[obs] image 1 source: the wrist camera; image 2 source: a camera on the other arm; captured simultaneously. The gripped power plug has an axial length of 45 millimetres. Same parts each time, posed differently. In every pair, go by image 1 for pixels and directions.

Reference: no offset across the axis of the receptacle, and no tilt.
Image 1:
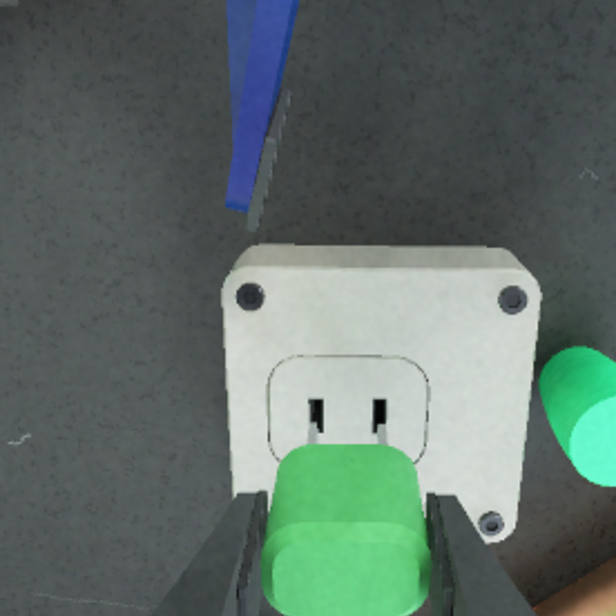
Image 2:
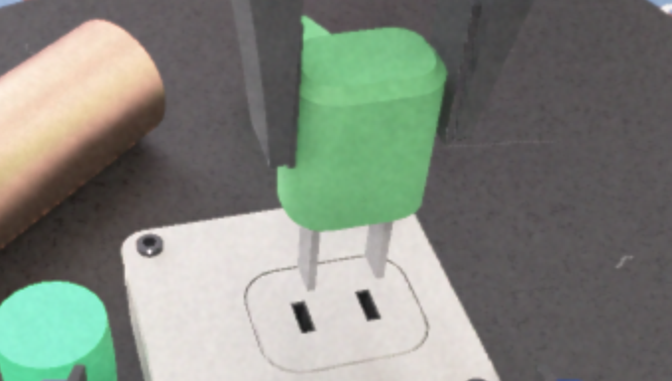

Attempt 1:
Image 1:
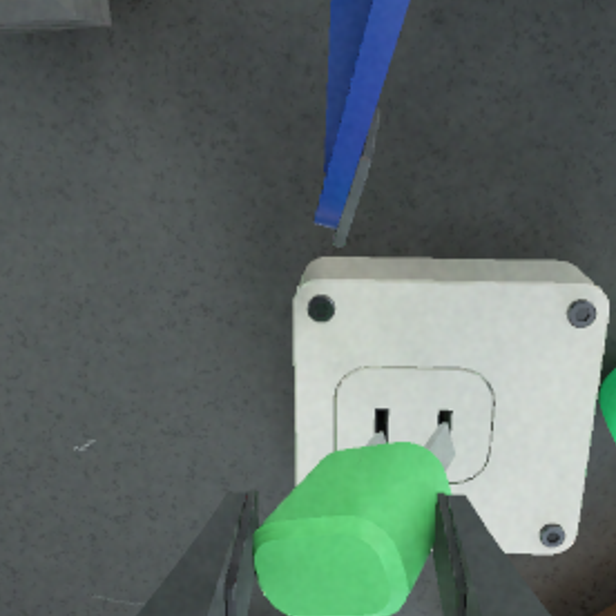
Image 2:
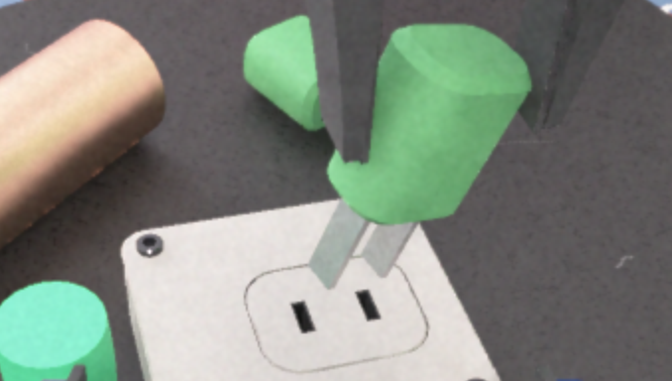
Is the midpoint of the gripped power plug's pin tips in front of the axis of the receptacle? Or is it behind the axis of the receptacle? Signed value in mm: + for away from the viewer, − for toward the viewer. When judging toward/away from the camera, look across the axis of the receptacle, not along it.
-3

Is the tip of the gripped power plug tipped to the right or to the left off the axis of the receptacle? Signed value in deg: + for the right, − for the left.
19

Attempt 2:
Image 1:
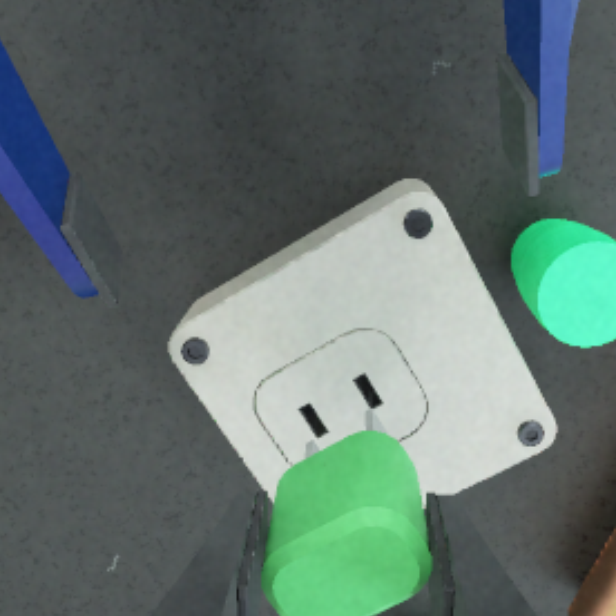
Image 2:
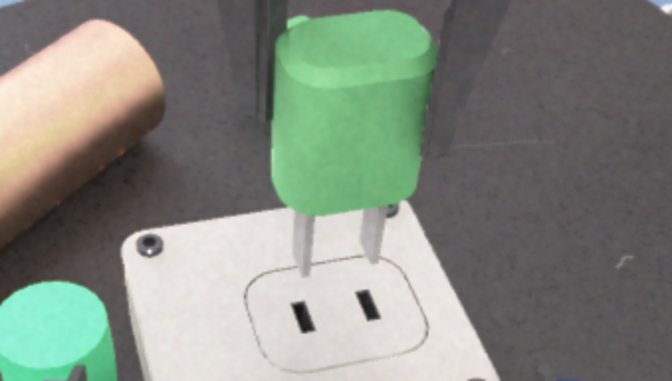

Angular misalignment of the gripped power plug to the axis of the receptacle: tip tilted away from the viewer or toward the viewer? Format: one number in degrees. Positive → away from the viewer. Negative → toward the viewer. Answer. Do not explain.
0

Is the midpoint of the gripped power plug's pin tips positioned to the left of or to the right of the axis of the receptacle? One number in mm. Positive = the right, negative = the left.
1

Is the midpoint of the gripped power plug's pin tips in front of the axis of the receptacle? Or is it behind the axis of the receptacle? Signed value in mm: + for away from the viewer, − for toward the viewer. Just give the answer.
1

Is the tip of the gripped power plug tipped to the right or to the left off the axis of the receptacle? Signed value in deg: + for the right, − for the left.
0

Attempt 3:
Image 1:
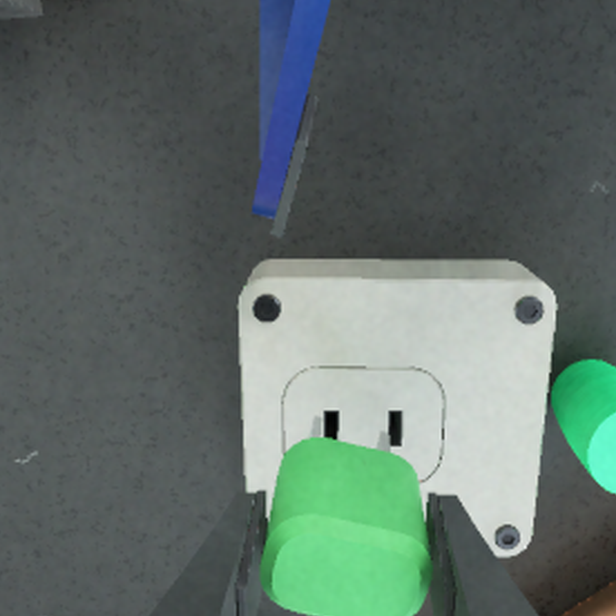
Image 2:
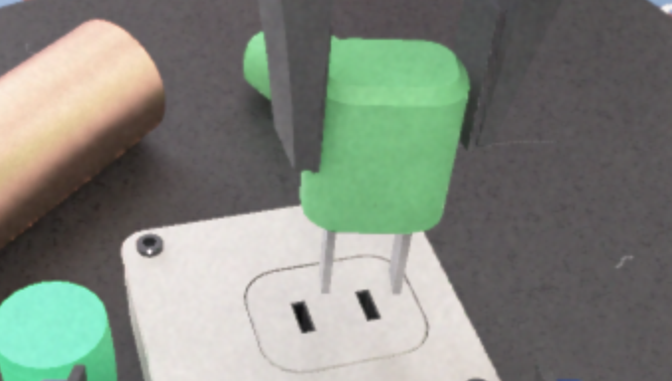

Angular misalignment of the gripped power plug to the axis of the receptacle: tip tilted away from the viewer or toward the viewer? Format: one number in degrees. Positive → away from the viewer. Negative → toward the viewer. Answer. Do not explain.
-2

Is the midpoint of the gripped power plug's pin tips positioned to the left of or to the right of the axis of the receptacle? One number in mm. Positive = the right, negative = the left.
-3

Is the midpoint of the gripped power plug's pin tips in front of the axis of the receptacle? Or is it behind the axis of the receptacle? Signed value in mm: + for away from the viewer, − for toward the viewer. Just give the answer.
-2

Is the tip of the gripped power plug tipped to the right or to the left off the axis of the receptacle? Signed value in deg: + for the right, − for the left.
1

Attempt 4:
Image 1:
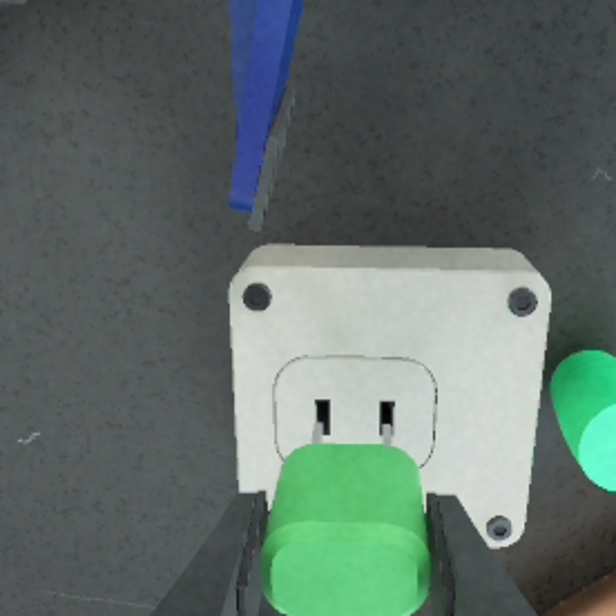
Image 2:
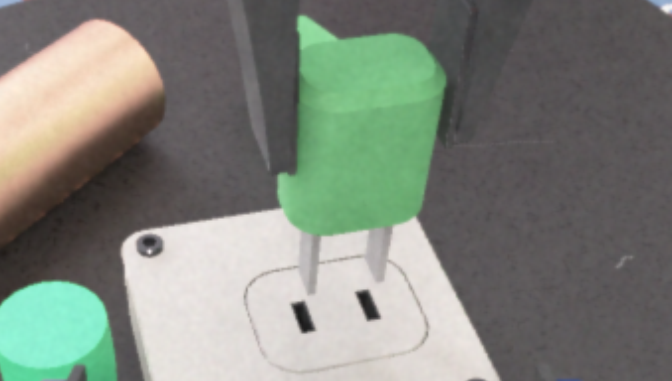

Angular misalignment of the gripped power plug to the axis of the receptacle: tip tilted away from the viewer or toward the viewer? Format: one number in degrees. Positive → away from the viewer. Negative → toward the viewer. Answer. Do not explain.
0

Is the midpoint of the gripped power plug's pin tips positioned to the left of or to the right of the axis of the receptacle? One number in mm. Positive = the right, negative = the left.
0

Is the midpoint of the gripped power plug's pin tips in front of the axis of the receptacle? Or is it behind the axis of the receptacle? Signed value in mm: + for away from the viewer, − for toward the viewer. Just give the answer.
0

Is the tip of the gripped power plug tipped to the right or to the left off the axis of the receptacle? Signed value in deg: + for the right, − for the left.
0
